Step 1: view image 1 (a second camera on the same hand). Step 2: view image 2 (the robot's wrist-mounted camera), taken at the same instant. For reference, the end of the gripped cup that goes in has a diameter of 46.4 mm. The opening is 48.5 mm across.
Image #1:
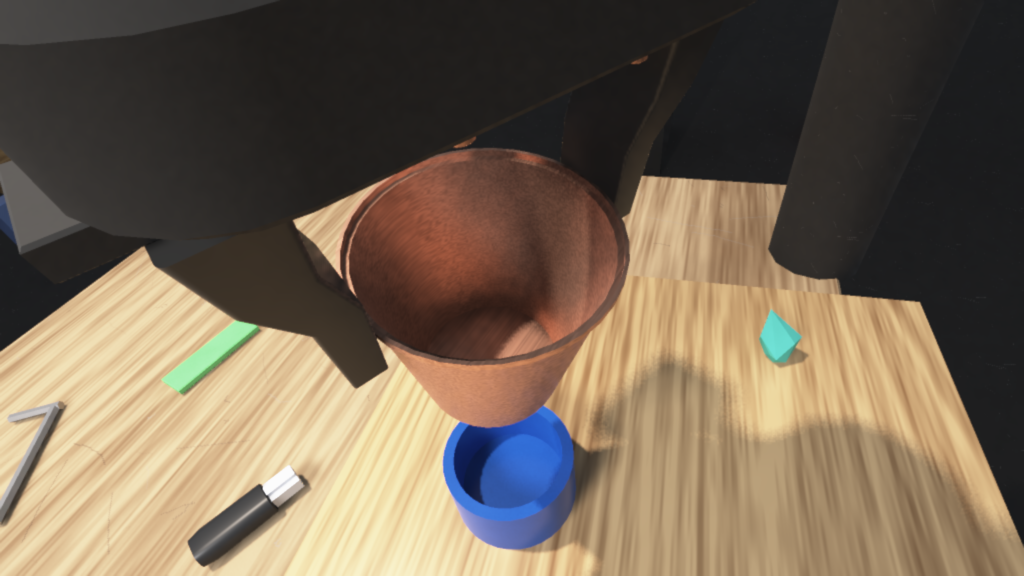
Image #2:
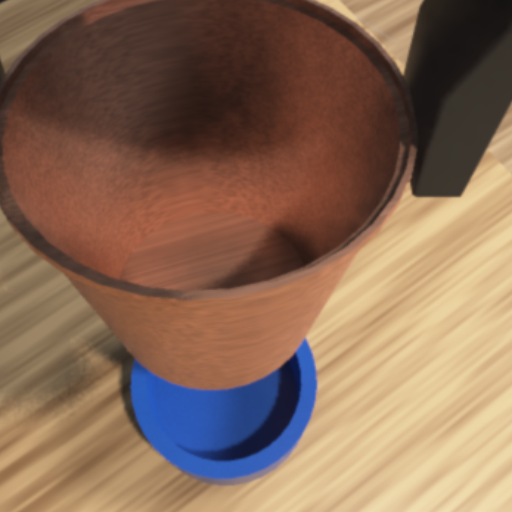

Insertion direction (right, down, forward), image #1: [0.12, 0.73, 0.67]
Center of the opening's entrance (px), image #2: (223, 379)
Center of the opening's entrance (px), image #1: (507, 453)
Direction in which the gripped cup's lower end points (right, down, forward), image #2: [0.00, 0.61, 0.79]
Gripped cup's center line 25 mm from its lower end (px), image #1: (489, 320)
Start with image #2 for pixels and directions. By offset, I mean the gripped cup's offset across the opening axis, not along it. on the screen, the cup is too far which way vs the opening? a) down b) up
b
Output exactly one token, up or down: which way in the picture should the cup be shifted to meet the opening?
down
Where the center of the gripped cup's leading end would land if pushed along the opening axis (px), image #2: (224, 360)
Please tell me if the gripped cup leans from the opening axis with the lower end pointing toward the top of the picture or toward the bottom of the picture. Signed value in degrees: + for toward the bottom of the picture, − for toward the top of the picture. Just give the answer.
12
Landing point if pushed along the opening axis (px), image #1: (515, 463)
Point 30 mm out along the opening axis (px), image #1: (497, 415)
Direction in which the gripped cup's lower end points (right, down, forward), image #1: [0.00, 0.61, 0.79]
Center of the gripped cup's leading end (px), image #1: (491, 361)
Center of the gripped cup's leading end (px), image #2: (213, 293)
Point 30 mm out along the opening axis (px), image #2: (220, 357)
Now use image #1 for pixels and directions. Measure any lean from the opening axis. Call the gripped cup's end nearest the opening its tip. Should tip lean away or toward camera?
toward
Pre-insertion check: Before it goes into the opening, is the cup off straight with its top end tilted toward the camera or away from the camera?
Its top end is tilted 11° toward the camera.
